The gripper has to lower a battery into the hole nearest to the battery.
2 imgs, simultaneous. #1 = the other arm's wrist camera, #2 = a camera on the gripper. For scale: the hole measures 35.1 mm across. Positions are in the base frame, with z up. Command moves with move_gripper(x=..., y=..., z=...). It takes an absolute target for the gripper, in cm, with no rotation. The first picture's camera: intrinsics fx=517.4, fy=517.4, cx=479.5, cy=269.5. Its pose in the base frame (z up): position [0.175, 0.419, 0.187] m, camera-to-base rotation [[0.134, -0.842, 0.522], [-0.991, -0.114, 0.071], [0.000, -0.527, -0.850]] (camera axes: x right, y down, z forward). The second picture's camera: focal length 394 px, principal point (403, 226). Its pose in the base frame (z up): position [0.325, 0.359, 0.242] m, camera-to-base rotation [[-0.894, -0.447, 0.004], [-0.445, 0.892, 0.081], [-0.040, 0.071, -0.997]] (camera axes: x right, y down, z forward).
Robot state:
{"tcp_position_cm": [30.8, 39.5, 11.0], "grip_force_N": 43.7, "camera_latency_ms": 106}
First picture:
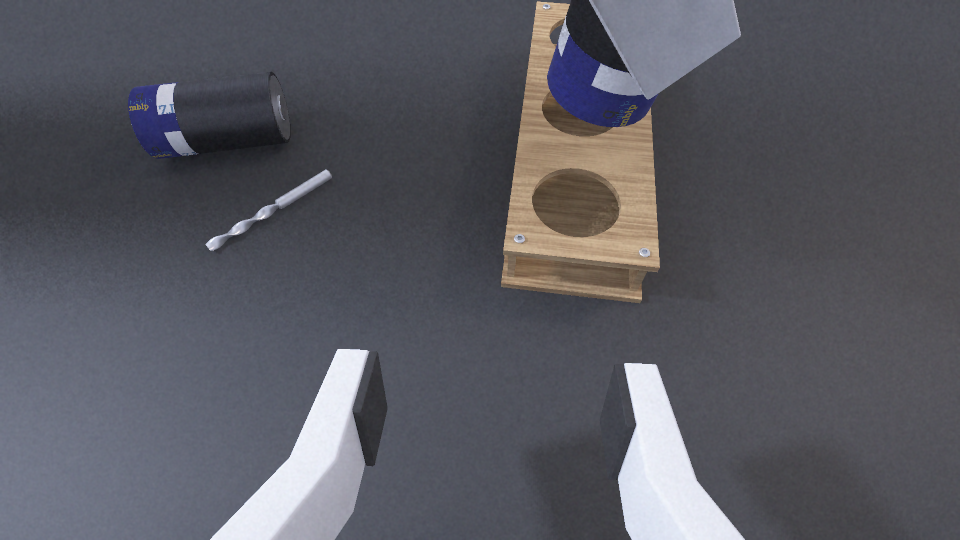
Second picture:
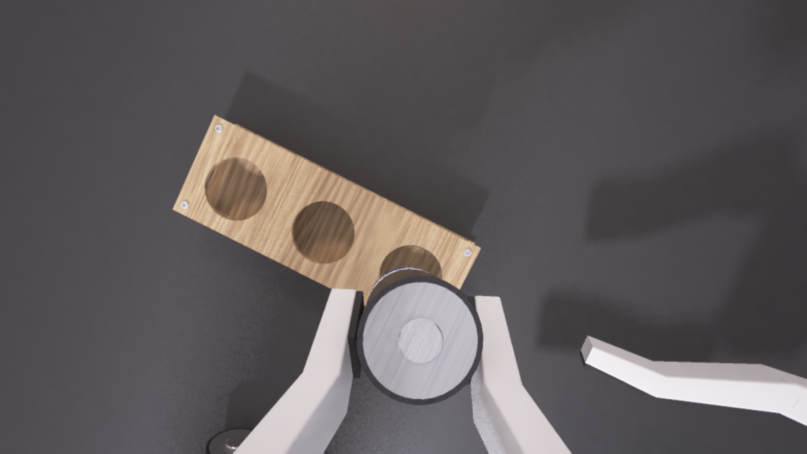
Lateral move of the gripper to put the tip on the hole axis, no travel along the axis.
move_gripper(x=30.9, y=39.3, z=11.0)
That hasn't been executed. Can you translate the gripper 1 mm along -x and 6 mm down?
move_gripper(x=30.7, y=39.5, z=10.4)
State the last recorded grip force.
43.7 N
